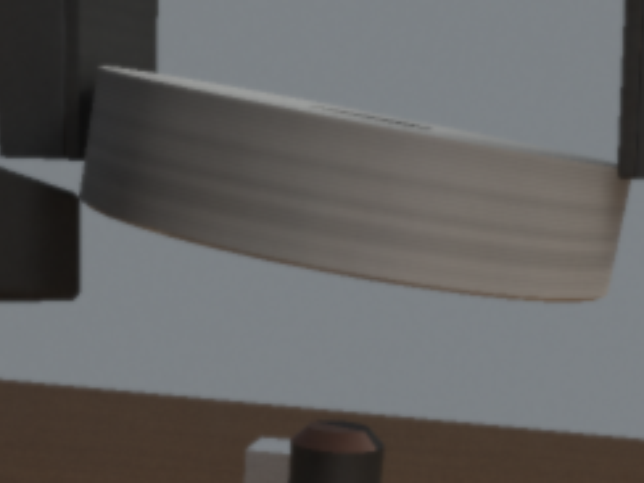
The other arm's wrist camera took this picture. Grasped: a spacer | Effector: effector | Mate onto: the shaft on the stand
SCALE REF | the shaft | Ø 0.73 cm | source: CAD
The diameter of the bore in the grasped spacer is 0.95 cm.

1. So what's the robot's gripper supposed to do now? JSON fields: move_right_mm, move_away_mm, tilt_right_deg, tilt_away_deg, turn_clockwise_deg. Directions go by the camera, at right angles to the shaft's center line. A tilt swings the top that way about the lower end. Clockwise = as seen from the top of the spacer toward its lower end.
{"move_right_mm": 0.2, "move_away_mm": 1.6, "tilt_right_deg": -6, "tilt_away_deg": 2, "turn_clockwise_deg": 0}
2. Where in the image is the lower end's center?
[348, 242]
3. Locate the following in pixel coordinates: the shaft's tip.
[338, 426]
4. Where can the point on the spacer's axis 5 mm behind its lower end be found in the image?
[359, 178]
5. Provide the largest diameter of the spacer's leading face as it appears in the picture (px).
535
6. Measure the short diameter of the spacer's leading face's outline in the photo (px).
58
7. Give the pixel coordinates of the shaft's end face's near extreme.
[338, 432]
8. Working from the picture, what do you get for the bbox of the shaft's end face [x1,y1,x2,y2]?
[308, 420, 369, 433]
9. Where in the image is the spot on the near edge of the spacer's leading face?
[344, 276]
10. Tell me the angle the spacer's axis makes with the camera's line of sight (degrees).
84
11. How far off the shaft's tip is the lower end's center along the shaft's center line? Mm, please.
14.5 mm
